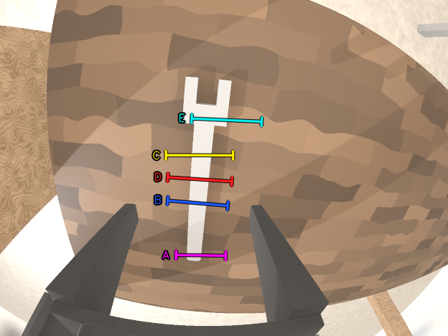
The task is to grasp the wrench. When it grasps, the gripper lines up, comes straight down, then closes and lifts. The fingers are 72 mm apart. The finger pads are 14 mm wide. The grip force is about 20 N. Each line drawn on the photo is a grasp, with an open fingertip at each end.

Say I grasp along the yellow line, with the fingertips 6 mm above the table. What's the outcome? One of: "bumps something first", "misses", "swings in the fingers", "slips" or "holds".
holds
